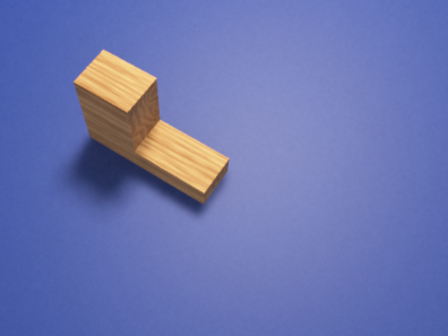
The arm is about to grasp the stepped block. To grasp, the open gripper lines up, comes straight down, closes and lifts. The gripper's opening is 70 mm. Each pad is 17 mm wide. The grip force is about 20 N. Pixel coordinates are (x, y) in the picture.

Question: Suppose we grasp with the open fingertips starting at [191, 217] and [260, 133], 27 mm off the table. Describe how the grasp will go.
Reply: The fingers miss it, and close on air.
